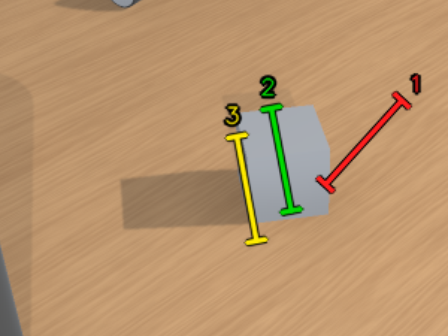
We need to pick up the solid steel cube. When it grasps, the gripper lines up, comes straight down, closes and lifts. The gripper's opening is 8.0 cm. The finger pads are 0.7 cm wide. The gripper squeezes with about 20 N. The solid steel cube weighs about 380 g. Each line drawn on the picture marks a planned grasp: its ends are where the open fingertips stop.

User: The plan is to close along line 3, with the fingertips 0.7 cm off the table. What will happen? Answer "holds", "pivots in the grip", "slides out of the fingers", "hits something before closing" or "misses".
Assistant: holds
